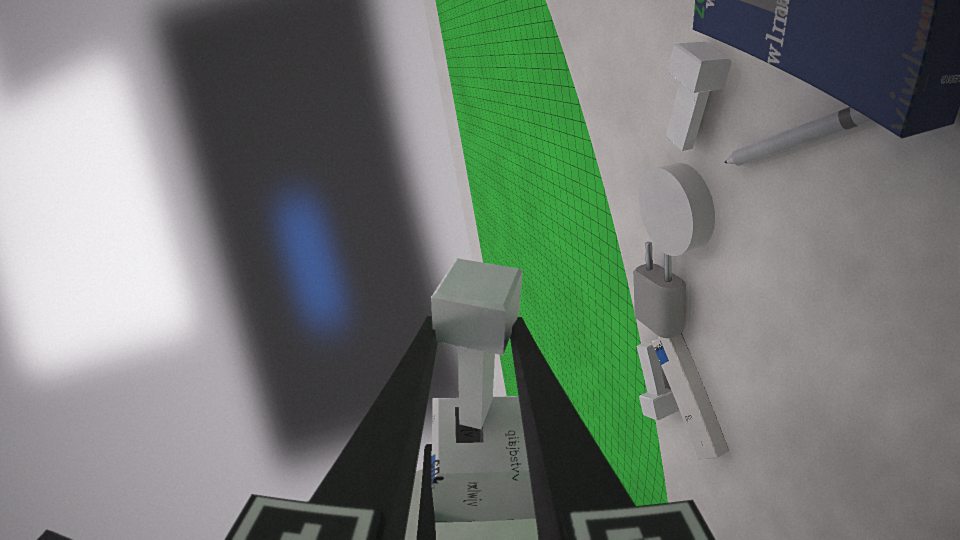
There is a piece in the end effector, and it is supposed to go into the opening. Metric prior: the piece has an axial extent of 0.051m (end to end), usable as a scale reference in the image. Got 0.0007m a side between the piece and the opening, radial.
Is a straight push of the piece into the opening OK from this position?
Not yet. Twist the piece 19° anticlockwise, as seen from its back end. Move the piece 2.3 mm to the left and 4.7 mm nearer to the camera. Then slide it straight in.

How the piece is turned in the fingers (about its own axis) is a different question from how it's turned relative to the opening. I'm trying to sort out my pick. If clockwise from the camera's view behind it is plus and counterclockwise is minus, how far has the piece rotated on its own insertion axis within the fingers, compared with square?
16°

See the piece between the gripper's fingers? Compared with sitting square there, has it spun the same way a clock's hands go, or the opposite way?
It has spun the same way as a clock's hands, by 16°.
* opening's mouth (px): (468, 424)
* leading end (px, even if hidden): (476, 412)
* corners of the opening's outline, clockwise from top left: (455, 406), (481, 406), (483, 442), (455, 443)
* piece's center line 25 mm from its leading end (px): (477, 356)
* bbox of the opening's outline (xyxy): [455, 406, 483, 443]
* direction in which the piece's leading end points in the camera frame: [-0.01, 0.85, 0.53]
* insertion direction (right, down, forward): [-0.01, 0.85, 0.53]
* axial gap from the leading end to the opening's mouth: 0.2 mm
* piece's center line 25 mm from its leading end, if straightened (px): (477, 356)
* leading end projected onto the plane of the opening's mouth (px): (476, 413)
